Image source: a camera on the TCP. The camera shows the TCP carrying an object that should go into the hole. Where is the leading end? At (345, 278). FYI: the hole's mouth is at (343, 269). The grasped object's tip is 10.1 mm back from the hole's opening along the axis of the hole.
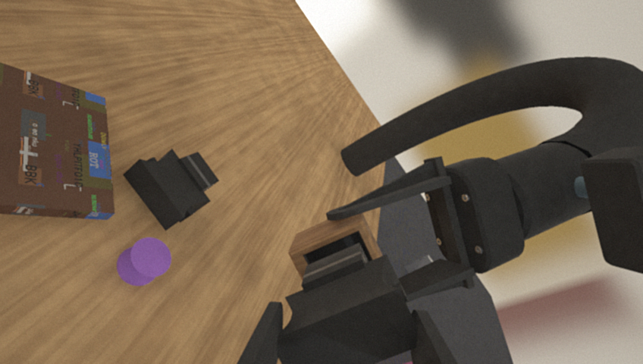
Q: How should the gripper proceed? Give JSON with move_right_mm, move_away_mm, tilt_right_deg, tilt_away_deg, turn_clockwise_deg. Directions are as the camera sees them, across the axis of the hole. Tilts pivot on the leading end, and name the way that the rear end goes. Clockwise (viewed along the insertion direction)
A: {"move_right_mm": -0.7, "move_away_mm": -0.3, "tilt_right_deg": 0, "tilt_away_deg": 0, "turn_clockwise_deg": 0}
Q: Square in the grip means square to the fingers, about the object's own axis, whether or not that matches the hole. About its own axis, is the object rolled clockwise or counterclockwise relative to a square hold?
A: counterclockwise
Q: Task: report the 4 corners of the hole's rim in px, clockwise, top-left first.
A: (305, 255), (357, 232), (382, 283), (329, 305)
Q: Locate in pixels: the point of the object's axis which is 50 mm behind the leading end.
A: (346, 339)
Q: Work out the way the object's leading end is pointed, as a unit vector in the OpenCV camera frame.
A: [0.06, -0.15, 0.99]
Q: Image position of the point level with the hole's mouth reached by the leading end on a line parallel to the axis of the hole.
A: (344, 270)
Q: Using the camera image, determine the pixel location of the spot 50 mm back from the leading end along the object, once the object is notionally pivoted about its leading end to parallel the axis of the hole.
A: (346, 339)
